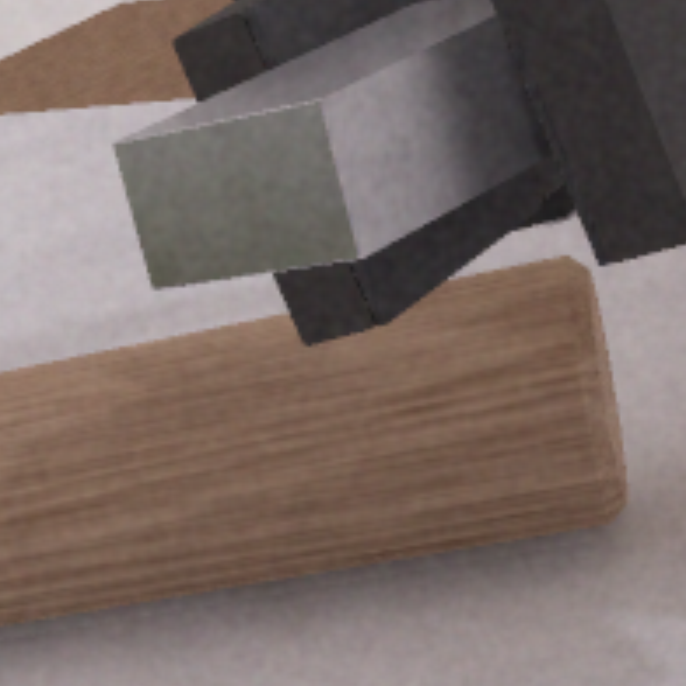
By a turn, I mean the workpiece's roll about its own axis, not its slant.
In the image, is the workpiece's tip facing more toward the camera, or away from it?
toward

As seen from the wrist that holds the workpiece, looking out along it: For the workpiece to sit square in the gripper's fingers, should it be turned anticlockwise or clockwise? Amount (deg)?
7° clockwise

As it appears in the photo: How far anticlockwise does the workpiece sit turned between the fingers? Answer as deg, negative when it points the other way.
-7

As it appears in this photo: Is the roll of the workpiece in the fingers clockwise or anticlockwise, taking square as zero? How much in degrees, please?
7° clockwise

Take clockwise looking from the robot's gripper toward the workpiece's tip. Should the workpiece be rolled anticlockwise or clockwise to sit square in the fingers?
clockwise
